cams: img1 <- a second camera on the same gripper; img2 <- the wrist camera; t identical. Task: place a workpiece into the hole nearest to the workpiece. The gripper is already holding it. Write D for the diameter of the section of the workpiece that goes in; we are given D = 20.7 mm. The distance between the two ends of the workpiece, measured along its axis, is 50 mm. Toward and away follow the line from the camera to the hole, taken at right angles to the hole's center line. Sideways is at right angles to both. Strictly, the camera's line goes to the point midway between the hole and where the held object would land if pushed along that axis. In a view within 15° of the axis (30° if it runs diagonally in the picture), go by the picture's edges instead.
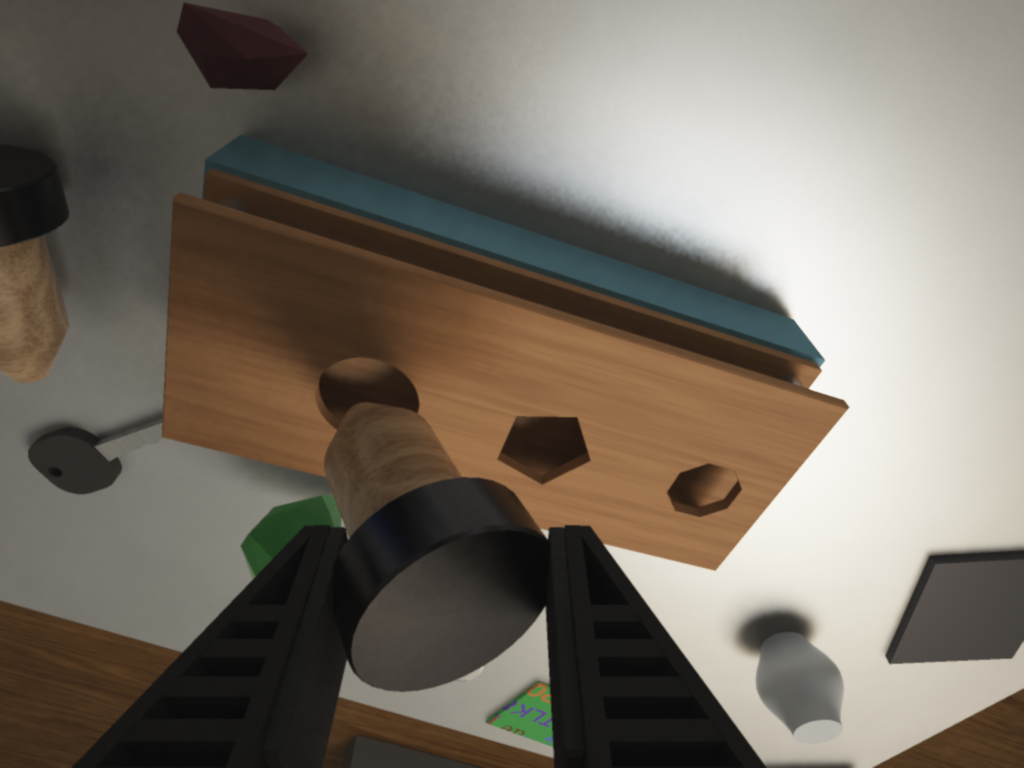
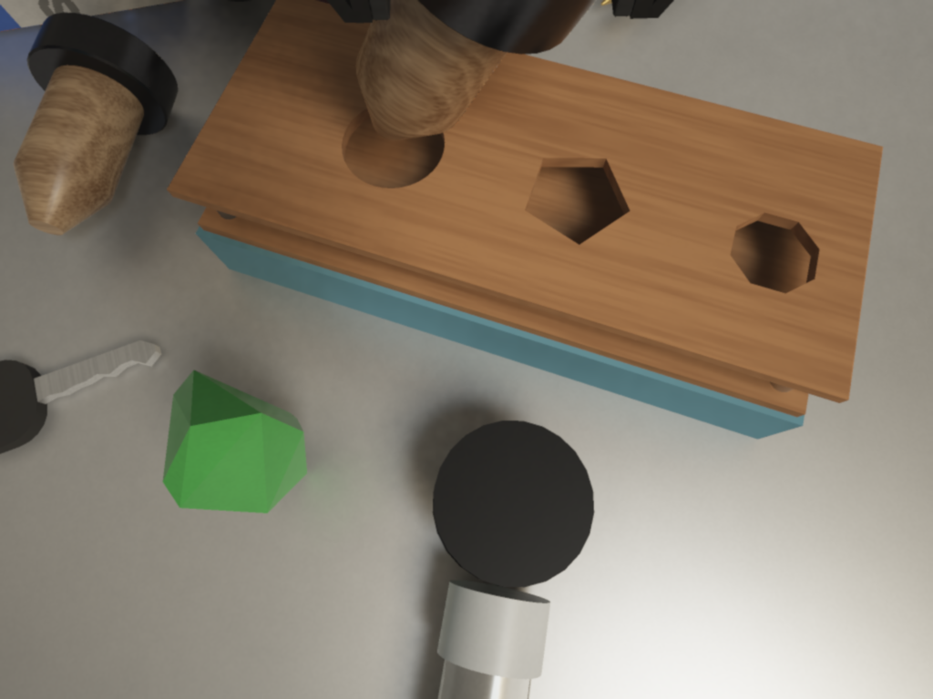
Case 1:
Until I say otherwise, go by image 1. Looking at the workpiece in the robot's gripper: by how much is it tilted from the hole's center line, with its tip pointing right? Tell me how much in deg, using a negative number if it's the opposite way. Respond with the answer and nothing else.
-25.0
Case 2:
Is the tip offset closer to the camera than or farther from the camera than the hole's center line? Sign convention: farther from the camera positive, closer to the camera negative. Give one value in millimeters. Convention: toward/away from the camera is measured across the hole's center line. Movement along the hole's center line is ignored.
-0.1
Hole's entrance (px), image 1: [367, 401]
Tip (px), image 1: [362, 417]
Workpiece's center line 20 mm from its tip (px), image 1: [394, 480]
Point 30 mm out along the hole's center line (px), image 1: [333, 509]
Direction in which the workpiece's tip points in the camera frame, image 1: [-0.45, -0.50, 0.74]
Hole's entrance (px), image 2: [393, 143]
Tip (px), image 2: [389, 125]
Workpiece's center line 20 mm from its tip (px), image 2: [428, 53]
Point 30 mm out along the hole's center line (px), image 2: [368, 21]
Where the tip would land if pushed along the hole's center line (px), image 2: [393, 143]
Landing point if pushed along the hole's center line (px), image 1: [367, 400]
